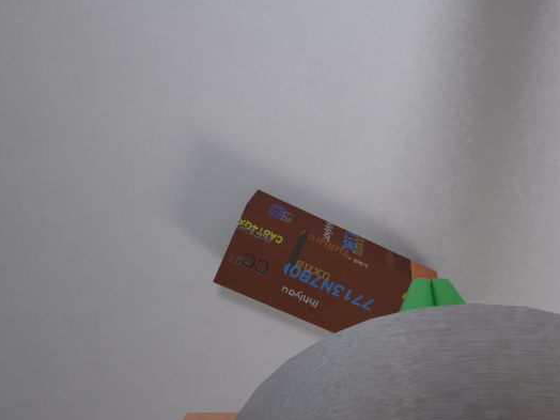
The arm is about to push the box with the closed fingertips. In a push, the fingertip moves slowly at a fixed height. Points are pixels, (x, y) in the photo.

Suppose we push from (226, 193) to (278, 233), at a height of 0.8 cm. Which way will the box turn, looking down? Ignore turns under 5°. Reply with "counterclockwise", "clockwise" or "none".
none

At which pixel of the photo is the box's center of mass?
(328, 276)

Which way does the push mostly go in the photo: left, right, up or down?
right
